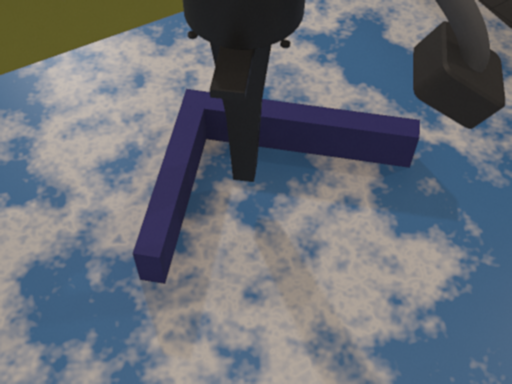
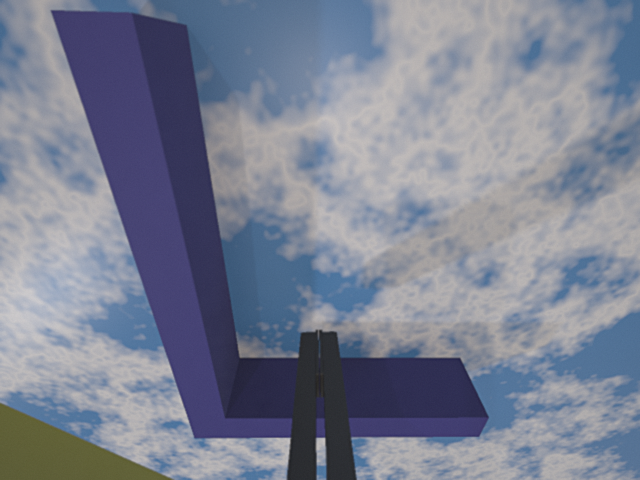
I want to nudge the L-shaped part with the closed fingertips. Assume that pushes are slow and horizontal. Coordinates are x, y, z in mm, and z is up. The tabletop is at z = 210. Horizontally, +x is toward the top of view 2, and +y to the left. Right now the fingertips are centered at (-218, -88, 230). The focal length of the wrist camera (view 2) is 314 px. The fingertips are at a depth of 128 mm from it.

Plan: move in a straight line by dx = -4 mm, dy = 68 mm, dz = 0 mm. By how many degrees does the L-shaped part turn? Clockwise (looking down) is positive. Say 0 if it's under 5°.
0

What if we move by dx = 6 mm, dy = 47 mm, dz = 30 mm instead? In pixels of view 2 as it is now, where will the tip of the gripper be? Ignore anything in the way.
(170, 405)

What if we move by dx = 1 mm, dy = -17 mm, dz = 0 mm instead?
(361, 339)
